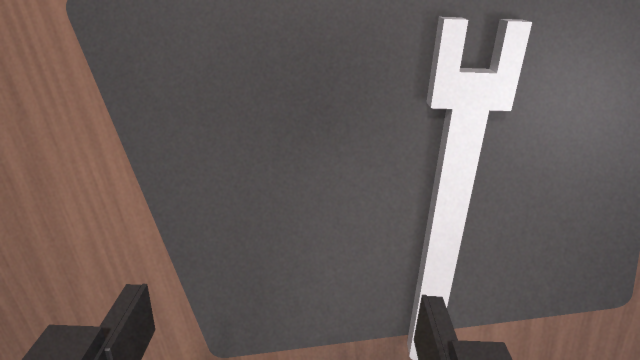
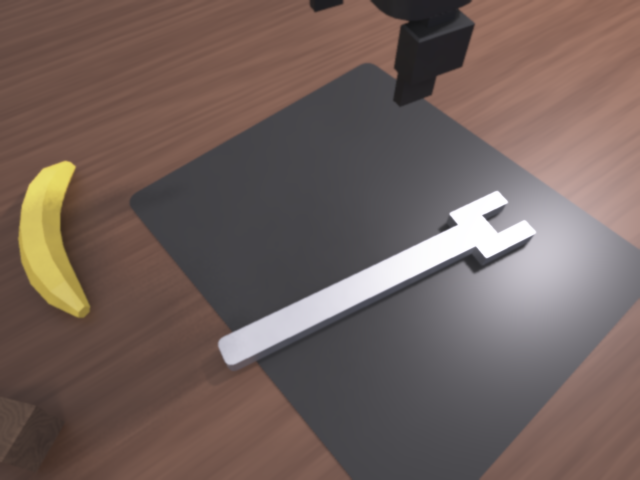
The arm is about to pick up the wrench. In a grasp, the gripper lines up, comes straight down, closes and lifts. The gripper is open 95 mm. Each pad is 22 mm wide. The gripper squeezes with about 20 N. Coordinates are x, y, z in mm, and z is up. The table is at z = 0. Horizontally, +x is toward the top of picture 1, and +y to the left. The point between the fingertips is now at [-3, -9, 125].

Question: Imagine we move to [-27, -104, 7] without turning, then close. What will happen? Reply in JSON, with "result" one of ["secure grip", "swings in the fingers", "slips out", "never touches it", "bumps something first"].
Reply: {"result": "secure grip"}

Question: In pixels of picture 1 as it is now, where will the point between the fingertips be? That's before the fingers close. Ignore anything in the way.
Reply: [454, 206]
